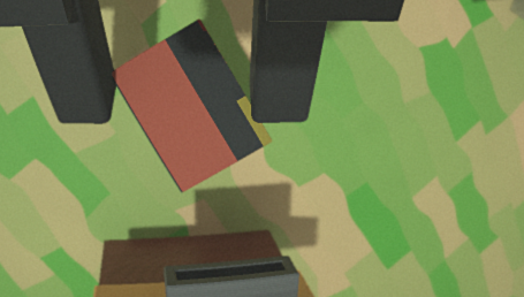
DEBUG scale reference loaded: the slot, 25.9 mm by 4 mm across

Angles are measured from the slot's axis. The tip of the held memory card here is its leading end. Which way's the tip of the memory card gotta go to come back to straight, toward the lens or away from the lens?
Away
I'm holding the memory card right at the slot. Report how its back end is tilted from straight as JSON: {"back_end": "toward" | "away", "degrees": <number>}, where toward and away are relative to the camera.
{"back_end": "away", "degrees": 8}
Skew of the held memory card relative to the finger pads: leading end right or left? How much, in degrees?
Right, 30 deg
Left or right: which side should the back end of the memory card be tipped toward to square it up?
Right
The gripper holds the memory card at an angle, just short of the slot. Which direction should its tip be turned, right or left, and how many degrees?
Left, 30 degrees
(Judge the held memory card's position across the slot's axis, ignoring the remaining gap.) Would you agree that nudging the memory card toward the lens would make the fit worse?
No
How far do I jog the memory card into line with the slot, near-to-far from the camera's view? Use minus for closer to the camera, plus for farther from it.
-5.1 mm
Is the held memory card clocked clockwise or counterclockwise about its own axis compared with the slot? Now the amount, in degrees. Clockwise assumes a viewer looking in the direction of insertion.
Clockwise, 9 deg
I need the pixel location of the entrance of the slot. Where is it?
[230, 270]
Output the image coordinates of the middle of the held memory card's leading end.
[226, 167]
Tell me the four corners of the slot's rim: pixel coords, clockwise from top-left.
[175, 270], [281, 260], [285, 269], [176, 279]
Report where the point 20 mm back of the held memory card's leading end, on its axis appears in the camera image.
[181, 91]
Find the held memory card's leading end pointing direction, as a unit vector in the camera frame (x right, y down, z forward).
[0.51, 0.86, 0.02]
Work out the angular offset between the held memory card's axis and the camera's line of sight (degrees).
79 deg
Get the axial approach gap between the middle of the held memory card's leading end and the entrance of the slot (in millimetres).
24.8 mm
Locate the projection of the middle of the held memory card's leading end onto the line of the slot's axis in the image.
[230, 175]
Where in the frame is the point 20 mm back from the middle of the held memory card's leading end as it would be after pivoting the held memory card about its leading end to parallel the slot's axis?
[226, 80]
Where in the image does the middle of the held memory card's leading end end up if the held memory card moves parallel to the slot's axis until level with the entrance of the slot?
[227, 259]
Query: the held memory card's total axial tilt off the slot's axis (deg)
31 deg
